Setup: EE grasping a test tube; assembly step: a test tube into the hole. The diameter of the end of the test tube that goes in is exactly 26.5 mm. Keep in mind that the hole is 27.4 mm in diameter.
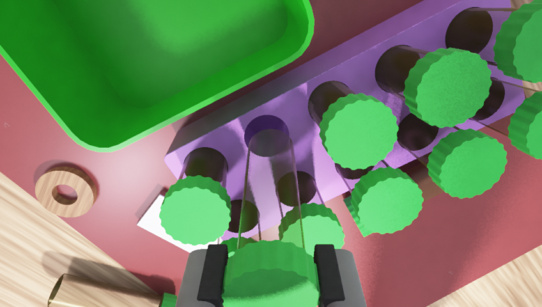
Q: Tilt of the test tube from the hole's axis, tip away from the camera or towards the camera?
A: towards
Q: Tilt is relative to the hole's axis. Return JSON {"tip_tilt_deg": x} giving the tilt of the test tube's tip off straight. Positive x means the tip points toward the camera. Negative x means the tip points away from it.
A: {"tip_tilt_deg": 8}
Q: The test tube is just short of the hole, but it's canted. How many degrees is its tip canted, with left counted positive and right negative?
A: -7°
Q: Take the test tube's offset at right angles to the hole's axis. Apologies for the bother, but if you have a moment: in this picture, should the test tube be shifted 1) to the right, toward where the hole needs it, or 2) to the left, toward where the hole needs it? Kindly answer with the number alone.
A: 2
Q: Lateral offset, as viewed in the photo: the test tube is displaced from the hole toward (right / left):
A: Right
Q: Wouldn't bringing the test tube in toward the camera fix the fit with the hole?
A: Yes
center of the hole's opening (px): [266, 136]
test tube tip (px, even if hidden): [271, 148]
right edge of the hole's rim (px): [288, 131]
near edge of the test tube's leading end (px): [266, 130]
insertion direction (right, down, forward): [-0.09, -0.41, 0.91]
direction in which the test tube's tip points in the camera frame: [0.00, -0.55, 0.84]
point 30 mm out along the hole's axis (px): [271, 157]
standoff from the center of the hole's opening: 9.7 mm
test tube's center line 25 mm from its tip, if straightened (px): [275, 167]
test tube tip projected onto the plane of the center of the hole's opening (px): [269, 141]
